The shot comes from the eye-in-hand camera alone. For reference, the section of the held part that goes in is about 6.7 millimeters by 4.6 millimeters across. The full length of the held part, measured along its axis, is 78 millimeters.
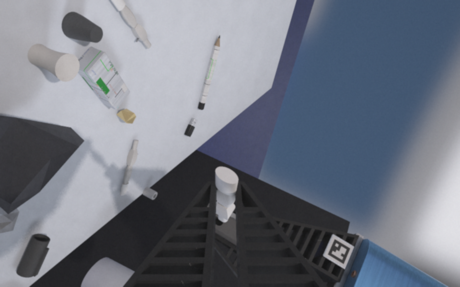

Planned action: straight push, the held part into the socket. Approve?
Not yet. Shift the held part 3.7 mm left and 3.5 mm up in the image. Then slide it straight in.

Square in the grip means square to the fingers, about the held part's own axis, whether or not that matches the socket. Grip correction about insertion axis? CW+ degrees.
-32°

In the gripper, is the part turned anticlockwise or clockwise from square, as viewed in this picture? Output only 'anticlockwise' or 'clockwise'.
clockwise
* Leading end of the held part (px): (222, 217)
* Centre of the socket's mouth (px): (218, 221)
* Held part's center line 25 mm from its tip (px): (223, 207)
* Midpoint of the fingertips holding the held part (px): (225, 188)
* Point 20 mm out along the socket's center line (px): (217, 214)
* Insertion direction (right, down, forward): [-0.01, 0.42, 0.91]
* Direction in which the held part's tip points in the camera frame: [-0.04, 0.43, 0.90]

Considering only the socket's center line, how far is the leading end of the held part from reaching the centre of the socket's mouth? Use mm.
Unclear from nearly end-on: probably 7 to 31 mm. A side view would settle it.
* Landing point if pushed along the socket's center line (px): (223, 226)
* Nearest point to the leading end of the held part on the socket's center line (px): (217, 212)
